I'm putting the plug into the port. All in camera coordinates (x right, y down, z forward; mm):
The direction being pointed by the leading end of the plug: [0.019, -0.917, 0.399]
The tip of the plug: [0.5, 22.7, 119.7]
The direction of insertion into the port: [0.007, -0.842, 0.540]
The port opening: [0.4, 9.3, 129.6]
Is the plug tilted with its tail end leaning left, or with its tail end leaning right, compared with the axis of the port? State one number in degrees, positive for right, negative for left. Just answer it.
-1

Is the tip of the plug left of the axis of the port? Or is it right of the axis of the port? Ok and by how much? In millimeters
right, 0.2 mm

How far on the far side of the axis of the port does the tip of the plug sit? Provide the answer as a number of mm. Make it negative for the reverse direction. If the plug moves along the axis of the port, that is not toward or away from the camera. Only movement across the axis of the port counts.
-1.2

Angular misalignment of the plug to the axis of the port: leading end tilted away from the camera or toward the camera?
toward
